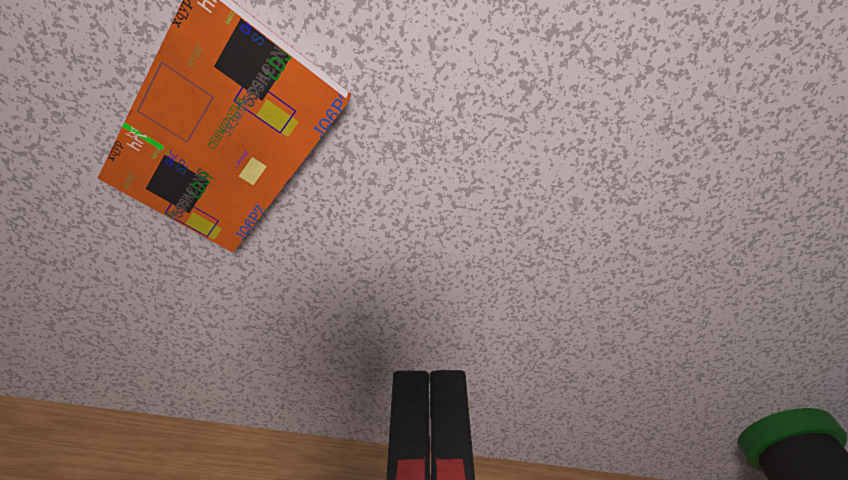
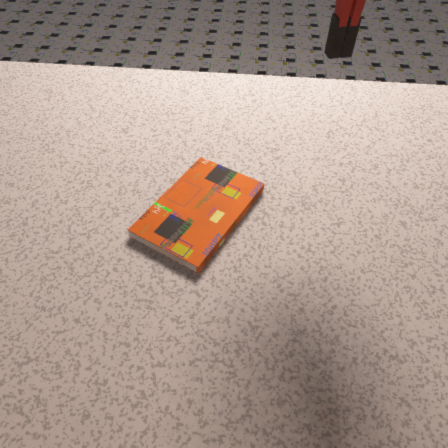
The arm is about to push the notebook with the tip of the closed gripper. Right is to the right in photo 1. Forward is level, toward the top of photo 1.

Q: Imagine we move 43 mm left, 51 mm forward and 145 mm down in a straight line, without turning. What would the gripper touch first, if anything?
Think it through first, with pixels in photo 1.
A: Path of the gripper's tip: [429, 382] to [336, 55]
Height above the table: 172 mm to 27 mm
Nothing is in the way.
Answer: Nothing
